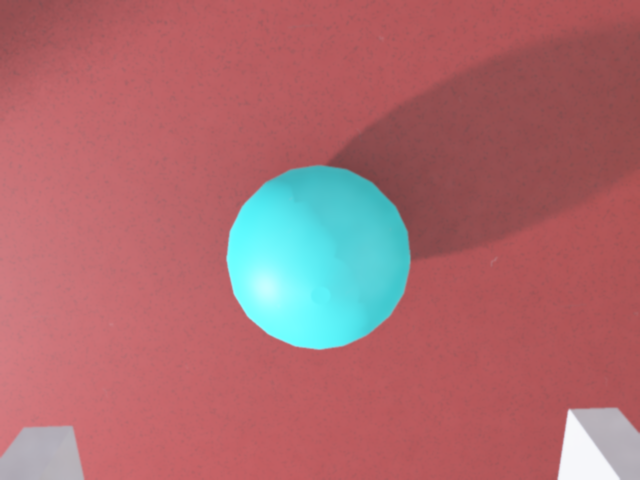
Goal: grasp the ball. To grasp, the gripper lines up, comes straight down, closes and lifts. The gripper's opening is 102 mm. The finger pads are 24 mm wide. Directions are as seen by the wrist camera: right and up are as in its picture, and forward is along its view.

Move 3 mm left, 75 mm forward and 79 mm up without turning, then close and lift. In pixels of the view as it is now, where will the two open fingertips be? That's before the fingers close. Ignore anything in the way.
[167, 155] and [457, 146]

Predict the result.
The fingers miss it, and close on air.
